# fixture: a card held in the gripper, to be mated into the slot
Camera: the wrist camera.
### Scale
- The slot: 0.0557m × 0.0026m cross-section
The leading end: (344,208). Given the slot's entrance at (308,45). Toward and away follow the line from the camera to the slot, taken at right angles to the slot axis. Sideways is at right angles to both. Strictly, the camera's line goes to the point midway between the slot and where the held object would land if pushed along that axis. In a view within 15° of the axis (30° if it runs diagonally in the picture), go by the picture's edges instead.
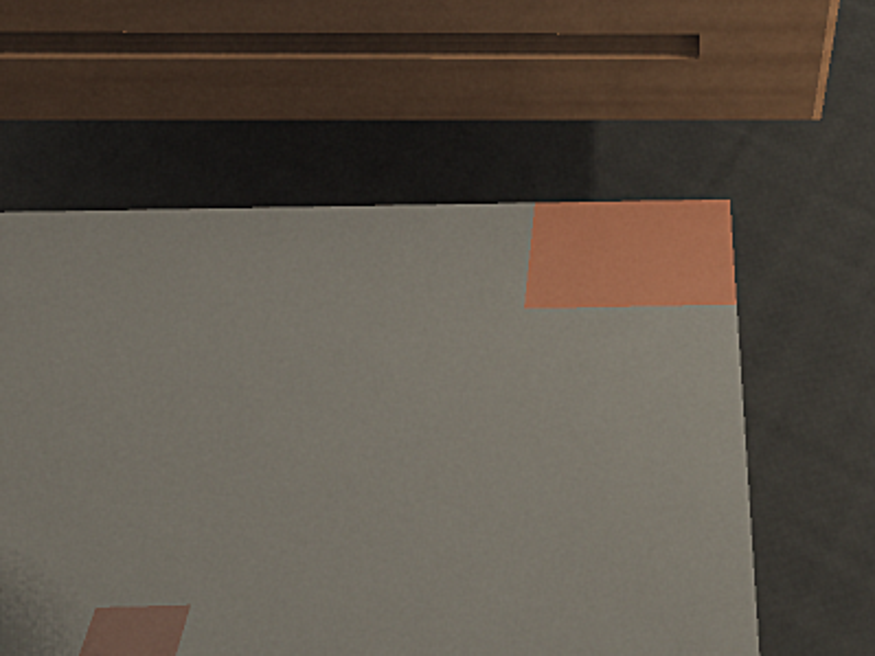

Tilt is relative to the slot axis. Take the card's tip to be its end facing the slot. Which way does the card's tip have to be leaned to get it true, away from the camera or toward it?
Toward

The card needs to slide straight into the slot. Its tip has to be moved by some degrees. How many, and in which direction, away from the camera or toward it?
4 degrees, toward the camera.

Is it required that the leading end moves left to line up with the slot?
Yes

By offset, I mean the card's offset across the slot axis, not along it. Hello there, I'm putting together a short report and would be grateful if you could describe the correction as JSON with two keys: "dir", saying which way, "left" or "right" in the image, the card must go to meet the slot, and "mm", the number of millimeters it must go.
{"dir": "left", "mm": 5.2}

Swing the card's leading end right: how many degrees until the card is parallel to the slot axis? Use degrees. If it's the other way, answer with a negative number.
-1

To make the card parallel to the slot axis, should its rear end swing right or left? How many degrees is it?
Right, 1 degree

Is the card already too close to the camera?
No

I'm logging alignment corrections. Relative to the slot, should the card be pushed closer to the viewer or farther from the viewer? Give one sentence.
It should be pushed closer to the viewer.

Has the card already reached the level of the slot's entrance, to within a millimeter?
No
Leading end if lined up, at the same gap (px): (275,152)
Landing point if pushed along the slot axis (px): (370,103)
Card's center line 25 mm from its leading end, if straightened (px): (251,580)
